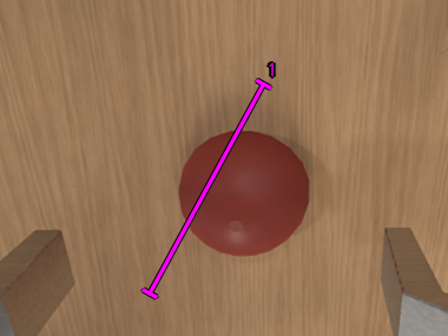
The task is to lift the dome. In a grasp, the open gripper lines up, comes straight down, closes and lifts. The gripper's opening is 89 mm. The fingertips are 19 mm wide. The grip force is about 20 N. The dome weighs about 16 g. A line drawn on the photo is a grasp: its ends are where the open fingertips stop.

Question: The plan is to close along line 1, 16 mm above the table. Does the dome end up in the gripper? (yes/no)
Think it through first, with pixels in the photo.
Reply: Open fingertips: (149, 293) and (263, 84)
Way in: clear.
The fingers overlap it by 7 mm from their tips.
They meet a corner or a slope.
That's too steep for friction to hold.
Answer: no
